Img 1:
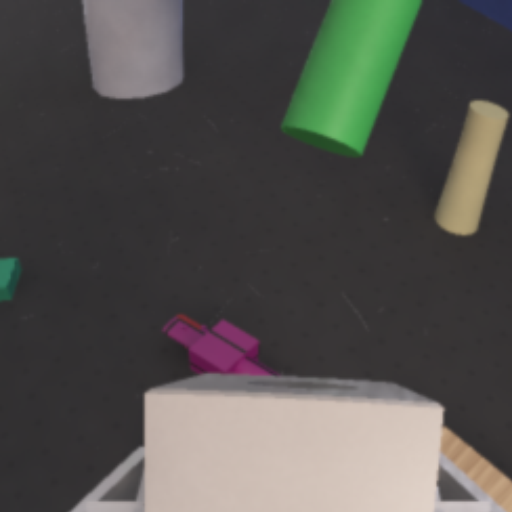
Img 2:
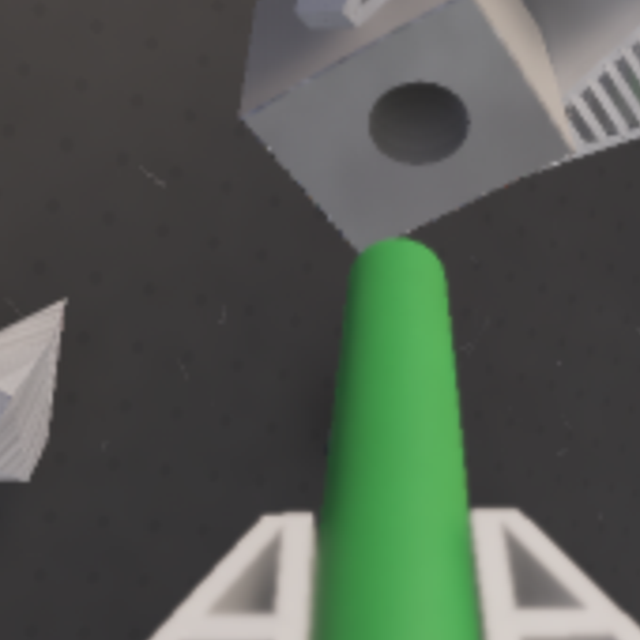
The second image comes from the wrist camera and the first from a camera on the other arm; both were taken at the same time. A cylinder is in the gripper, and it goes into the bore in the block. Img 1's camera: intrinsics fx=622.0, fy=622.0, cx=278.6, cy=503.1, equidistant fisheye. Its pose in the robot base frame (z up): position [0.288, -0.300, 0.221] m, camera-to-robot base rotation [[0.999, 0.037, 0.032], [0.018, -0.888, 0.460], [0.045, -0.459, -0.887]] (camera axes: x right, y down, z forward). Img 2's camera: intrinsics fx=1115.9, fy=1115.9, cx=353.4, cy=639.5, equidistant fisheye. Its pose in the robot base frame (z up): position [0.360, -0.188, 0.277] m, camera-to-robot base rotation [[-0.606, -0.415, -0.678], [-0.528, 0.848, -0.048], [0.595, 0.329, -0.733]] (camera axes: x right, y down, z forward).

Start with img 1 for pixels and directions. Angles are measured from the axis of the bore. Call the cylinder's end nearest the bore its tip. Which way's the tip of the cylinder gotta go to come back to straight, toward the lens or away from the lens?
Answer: Toward
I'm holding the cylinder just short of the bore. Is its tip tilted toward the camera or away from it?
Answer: Away from the camera.
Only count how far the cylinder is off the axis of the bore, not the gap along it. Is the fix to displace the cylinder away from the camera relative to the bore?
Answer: No
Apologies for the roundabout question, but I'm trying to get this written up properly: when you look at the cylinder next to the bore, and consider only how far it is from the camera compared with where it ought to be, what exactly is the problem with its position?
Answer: It's too far from the camera
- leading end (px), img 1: (321, 141)
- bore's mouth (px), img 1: (303, 384)
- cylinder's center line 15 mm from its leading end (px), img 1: (360, 40)
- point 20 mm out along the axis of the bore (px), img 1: (310, 216)
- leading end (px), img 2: (396, 283)
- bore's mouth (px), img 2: (418, 124)
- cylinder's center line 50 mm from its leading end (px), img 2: (394, 538)
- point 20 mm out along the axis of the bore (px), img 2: (427, 214)
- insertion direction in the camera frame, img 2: [0.00, -0.85, 0.53]
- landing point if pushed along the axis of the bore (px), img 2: (389, 133)
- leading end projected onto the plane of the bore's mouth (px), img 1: (310, 383)
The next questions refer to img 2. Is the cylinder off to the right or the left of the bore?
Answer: It's off to the left.
